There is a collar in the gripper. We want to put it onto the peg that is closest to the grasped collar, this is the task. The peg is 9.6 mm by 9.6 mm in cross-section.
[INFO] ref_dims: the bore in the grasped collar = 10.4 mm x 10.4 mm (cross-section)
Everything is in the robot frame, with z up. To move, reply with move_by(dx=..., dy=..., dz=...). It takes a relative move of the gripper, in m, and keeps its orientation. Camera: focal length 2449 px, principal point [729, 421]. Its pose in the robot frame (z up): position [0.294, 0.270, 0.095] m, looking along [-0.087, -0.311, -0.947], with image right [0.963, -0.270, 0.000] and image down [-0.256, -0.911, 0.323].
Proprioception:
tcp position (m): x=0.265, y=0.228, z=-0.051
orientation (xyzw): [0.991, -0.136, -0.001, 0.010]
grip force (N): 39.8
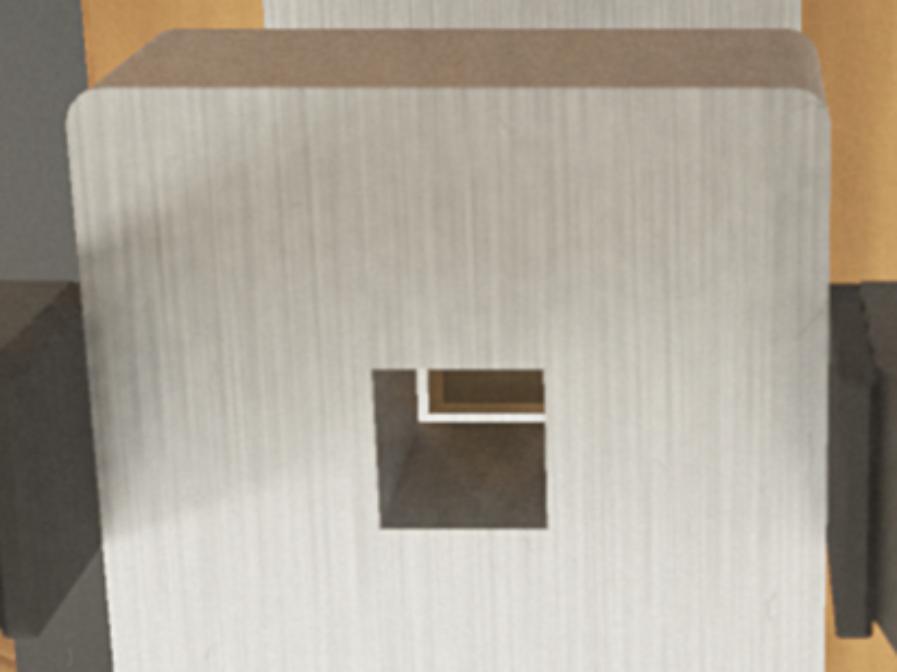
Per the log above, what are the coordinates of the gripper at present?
x=0.265, y=0.228, z=-0.051

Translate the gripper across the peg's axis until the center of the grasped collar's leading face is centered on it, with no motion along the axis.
move_by(dx=0.000, dy=0.000, dz=0.000)

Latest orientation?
[0.991, -0.136, -0.001, 0.010]
